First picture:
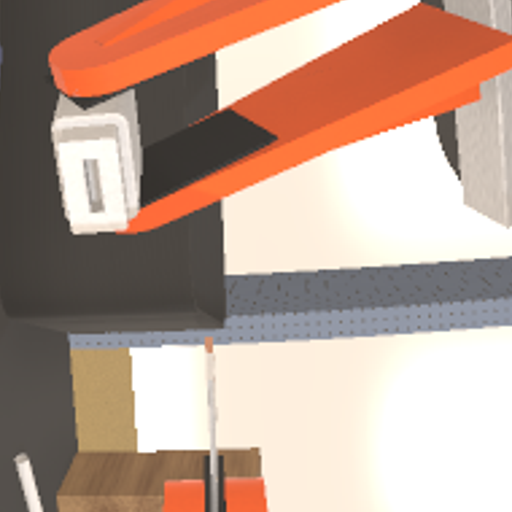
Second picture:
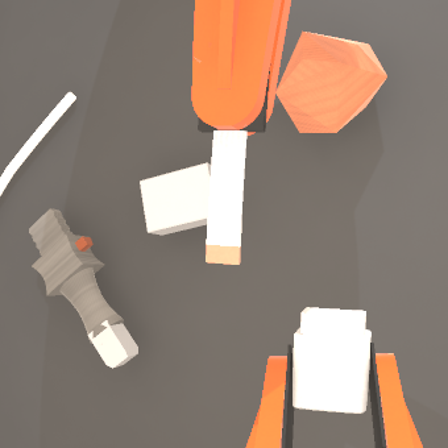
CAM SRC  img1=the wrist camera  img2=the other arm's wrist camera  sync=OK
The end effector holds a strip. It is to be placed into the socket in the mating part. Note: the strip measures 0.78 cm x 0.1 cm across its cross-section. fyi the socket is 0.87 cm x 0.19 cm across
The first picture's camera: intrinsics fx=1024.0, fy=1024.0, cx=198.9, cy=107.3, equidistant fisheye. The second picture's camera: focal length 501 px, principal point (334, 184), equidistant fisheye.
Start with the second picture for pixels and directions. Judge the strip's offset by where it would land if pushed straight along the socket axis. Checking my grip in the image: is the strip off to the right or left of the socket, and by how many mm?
Left, 26.2 mm

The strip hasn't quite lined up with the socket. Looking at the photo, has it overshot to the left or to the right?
It has overshot to the left.
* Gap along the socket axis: 11.6 mm
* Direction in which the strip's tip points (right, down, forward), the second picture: [-0.05, 1.00, -0.08]
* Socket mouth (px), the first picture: (93, 187)
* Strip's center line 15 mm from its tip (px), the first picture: (212, 424)
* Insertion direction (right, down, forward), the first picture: [-0.02, -0.40, 0.92]
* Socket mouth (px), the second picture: (334, 312)
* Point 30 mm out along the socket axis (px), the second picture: (340, 188)
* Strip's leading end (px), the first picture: (210, 357)
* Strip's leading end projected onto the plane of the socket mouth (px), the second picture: (221, 314)
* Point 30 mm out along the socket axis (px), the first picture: (76, 304)
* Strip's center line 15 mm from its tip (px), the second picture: (226, 195)
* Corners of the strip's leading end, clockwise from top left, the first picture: (205, 336), (212, 336), (215, 377), (208, 378)
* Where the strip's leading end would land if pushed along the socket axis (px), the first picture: (207, 312)

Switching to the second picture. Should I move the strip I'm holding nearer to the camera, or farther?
I should move it farther.

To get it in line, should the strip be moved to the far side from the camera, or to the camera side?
To the far side from the camera, 9.6 mm.
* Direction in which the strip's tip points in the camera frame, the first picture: [-0.01, -0.40, 0.92]

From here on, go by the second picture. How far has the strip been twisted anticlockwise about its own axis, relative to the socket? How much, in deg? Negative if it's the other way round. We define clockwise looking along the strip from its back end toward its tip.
-1
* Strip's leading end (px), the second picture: (222, 263)

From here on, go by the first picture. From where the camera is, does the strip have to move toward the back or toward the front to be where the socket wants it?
front
